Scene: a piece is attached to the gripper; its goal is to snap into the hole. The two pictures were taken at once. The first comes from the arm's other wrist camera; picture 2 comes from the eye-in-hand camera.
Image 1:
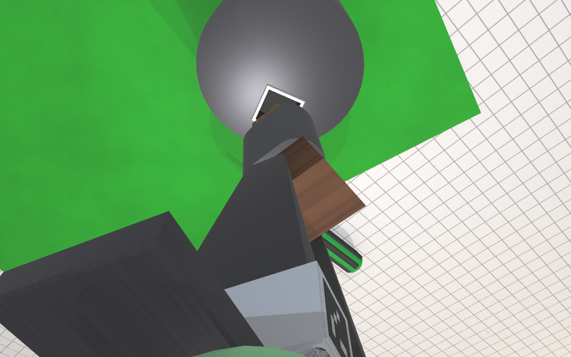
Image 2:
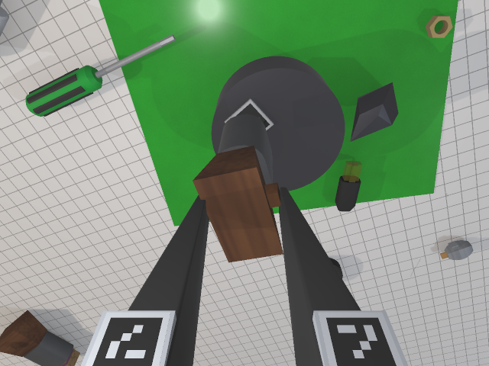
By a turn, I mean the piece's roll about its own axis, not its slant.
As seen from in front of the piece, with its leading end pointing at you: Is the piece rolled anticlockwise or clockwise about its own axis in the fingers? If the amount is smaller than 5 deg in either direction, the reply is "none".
Clockwise
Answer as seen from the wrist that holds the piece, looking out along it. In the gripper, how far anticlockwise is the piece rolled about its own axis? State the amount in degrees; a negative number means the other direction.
15.8
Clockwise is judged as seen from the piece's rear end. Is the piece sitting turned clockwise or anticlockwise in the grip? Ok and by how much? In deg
15.8 deg anticlockwise
